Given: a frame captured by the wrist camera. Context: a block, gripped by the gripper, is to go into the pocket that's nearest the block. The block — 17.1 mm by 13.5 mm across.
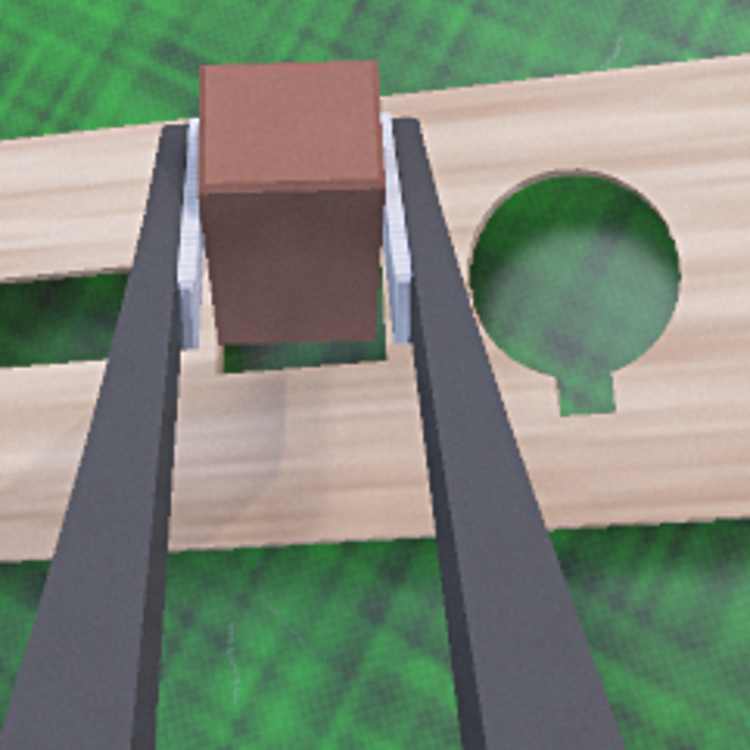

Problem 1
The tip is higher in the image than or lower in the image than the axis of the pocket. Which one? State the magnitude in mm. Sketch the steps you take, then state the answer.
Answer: Tip at [294, 286], pocket at [298, 295]
Gap along the axis ≈ 14.6 mm
Pushed straight in, it lands at [324, 316]
Its miss has a component of 22.2 px toward the bottom of the picture
Scale that way ≈ 8.36 px/mm
Offset = 22.2 / 8.36 = 2.7 mm
Answer: 2.7 mm lower
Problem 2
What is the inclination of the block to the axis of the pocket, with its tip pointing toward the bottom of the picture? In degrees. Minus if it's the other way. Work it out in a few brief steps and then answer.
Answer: Tip at [294, 286]
30 mm back along its center line: [291, 159]
If it were straight, that would be at [218, 209]
The difference has a component of 47.6 px toward the top of the picture
At about 10.07 px/mm, that's 47.6 / 10.07 = 4.7 mm
Its tail end leans asin(4.7 / 30) = 9° that way, so its tip points toward the bottom of the picture
Answer: 9
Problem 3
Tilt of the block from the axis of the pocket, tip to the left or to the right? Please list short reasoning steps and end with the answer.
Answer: Tip at [294, 286]
30 mm back along its center line: [291, 159]
If it were straight, that would be at [218, 209]
The difference has a component of 69.7 px to the right
At about 10.1 px/mm, that's 69.7 / 10.1 = 6.9 mm
Its tail end leans asin(6.9 / 30) = 13° that way, so its tip points to the left
Answer: Left
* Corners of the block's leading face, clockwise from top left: [224, 237], [362, 234], [368, 336], [224, 340]
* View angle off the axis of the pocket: 20 degrees
